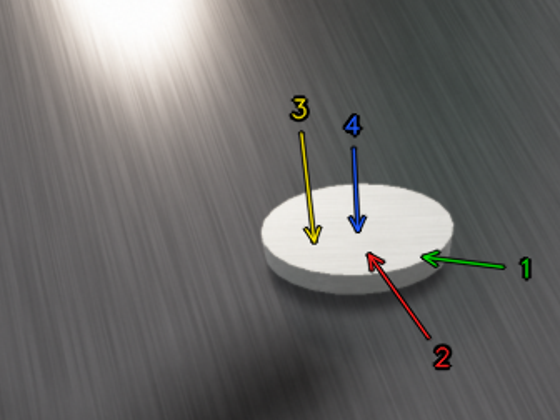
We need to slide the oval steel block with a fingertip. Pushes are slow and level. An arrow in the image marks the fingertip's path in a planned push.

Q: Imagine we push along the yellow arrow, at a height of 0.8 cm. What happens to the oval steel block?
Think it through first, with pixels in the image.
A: The push goes from [301, 132] to [314, 241].
In the image, it goes mostly down.
The center of mass is at [357, 238].
The push's line passes left of the center of mass.
Pushing down, left of the center of mass, turns it counterclockwise.
Answer: It slides, and turns counterclockwise by about 35° (seen from above).
